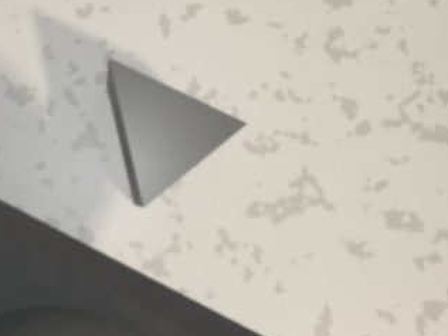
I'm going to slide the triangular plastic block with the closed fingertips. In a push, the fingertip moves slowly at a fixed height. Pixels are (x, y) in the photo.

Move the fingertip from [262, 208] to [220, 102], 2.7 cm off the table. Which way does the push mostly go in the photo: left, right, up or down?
up

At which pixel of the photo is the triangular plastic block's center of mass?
[158, 135]

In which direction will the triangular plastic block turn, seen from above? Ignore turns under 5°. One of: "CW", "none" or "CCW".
CCW
